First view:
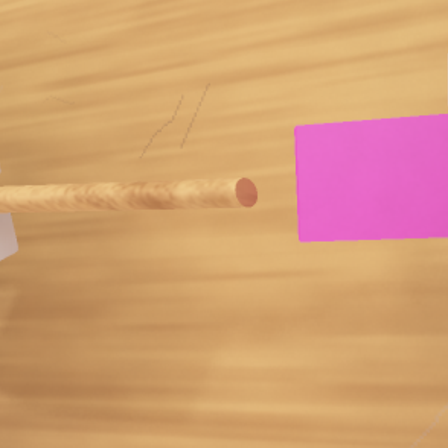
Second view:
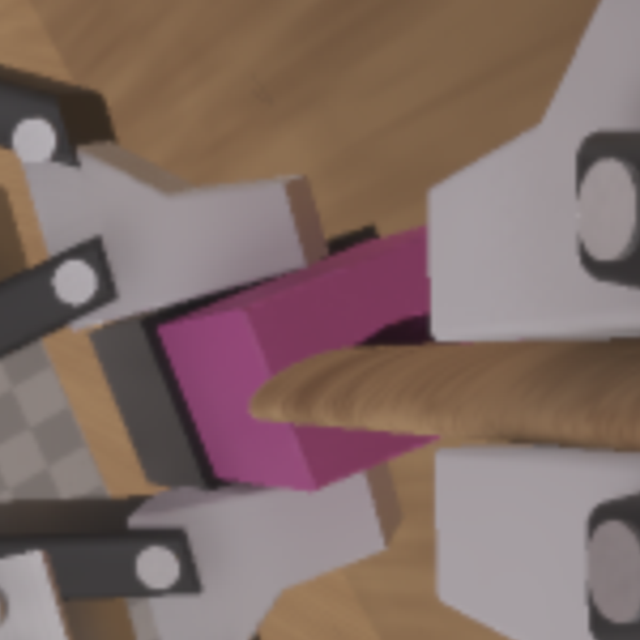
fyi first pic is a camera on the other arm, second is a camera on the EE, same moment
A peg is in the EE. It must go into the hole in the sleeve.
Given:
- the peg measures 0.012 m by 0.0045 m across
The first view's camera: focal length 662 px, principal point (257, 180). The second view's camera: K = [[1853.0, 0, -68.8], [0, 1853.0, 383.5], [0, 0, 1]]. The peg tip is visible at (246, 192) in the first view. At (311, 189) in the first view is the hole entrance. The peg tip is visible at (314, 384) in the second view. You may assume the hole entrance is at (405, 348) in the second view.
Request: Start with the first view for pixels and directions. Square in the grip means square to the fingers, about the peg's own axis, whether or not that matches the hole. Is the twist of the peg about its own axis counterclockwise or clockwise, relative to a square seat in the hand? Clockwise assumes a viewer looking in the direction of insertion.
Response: Counterclockwise

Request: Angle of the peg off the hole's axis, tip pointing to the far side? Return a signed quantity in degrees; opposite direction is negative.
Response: -1

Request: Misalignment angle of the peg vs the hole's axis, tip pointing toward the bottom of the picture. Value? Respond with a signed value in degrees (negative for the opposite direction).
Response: 1

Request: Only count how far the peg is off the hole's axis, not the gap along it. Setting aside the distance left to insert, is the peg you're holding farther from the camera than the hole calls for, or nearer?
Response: Nearer

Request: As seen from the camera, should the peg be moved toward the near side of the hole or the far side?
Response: far
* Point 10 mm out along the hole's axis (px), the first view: (253, 192)
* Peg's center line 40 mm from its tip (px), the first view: (20, 199)
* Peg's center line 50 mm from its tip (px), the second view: (585, 389)
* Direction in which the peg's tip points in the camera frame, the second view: [-0.10, -0.01, 0.99]
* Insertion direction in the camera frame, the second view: [-0.08, 0.01, 1.00]
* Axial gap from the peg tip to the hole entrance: 8.0 mm
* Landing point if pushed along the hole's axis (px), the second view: (288, 385)
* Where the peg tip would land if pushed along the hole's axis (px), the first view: (297, 190)
